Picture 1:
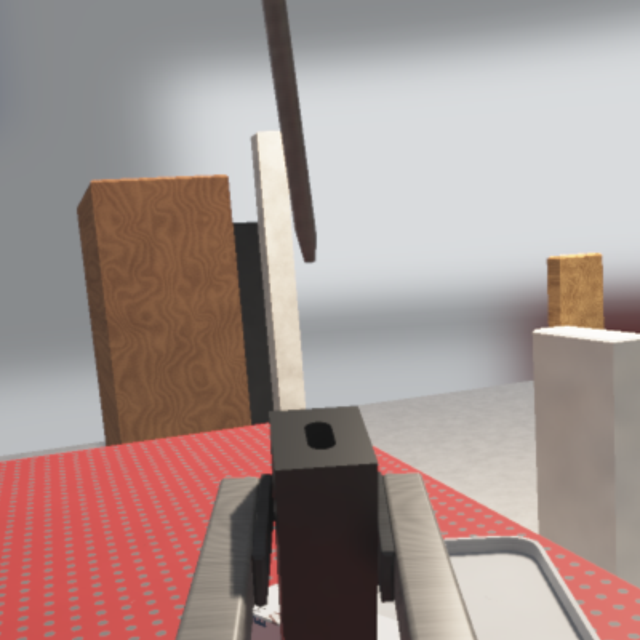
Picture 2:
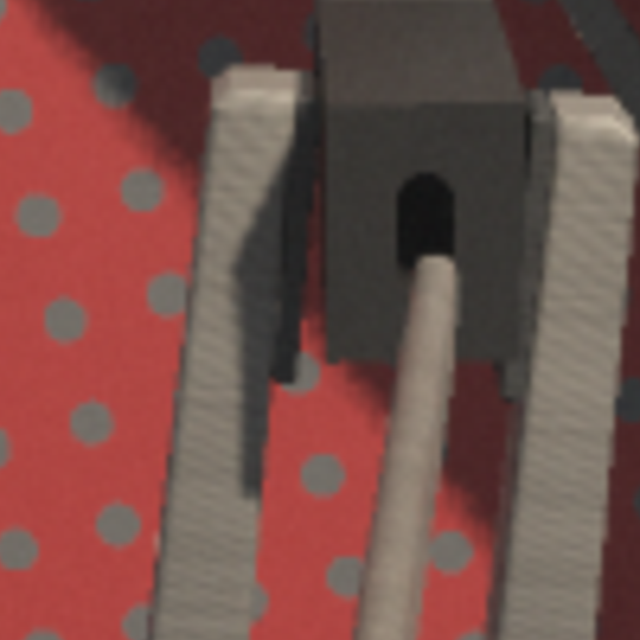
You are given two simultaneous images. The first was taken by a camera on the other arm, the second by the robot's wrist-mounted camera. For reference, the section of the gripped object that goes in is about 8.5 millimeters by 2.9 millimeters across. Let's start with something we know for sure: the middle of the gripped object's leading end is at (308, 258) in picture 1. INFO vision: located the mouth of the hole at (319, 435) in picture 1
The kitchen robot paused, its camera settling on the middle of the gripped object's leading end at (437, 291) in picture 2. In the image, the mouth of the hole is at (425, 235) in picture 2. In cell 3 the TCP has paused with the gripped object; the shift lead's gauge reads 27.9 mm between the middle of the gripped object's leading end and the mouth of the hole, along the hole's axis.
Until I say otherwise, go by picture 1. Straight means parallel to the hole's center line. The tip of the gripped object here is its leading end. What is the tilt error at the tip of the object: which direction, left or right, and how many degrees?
Right, 6°
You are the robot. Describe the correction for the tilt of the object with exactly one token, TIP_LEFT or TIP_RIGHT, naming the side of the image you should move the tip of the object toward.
TIP_LEFT
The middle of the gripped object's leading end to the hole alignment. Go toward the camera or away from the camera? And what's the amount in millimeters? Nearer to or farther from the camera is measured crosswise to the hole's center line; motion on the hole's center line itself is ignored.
4.2 mm toward
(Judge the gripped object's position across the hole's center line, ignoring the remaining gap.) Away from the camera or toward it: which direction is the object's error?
Away from the camera.
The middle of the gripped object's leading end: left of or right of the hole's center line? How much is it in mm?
0.9 mm left
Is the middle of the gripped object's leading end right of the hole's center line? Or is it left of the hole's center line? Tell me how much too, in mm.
0.9 mm left
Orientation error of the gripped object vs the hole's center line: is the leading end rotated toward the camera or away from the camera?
away
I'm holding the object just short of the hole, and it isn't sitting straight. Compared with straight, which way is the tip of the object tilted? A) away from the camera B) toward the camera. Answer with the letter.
A
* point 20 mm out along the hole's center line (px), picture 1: (316, 316)
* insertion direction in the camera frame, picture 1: [0.02, 0.92, 0.39]
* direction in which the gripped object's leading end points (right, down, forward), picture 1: [0.12, 0.88, 0.46]
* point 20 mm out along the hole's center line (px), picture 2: (439, 314)
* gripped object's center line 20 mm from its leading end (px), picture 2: (420, 406)
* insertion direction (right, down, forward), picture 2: [-0.02, -0.39, 0.92]
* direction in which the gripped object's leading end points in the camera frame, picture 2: [0.08, -0.45, 0.89]
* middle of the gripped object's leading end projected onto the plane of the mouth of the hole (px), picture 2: (418, 181)
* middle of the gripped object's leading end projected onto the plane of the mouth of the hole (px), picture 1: (313, 423)
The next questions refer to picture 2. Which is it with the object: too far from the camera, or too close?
Too close to the camera, 4.3 mm.
